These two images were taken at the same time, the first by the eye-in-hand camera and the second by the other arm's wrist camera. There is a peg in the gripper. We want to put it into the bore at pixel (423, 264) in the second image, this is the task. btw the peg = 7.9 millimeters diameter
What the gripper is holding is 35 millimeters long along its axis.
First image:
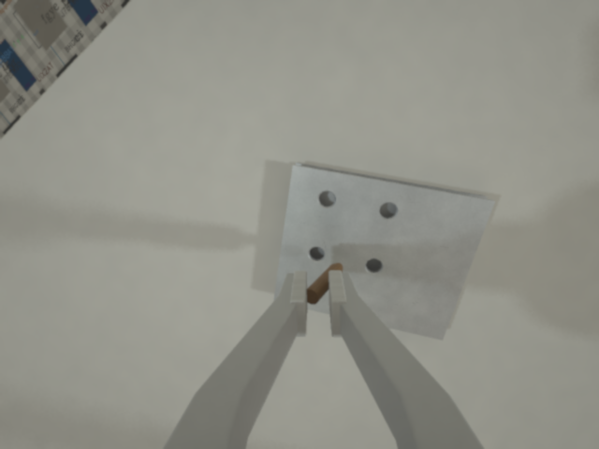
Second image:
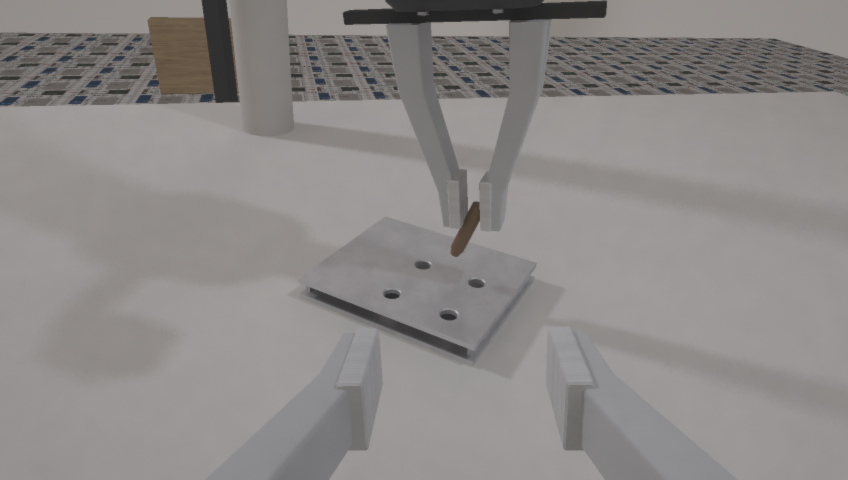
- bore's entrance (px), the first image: [373, 266]
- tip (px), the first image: [338, 266]
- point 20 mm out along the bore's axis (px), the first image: [376, 282]
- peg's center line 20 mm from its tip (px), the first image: [324, 282]
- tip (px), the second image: [454, 254]
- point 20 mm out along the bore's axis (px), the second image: [424, 235]
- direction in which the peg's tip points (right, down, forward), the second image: [-0.36, 0.76, 0.55]
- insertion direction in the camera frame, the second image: [-0.05, 0.87, 0.50]
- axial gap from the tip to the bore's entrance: 16 mm
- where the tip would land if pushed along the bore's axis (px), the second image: [452, 277]
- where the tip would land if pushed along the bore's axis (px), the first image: [340, 255]

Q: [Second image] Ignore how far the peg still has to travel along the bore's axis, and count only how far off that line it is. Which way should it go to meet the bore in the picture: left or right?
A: Left

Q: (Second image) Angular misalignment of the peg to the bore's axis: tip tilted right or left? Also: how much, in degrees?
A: 19° left

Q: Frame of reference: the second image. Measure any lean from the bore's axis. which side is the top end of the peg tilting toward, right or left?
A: right

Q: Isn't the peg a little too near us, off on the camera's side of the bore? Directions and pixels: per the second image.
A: Yes

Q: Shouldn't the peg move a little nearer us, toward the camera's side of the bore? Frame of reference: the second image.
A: No

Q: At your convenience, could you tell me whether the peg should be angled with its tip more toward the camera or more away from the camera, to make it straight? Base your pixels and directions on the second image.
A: Toward

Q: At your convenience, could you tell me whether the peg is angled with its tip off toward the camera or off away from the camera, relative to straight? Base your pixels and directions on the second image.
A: Away

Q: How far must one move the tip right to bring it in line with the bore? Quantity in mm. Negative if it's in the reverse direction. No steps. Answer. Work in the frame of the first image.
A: 20
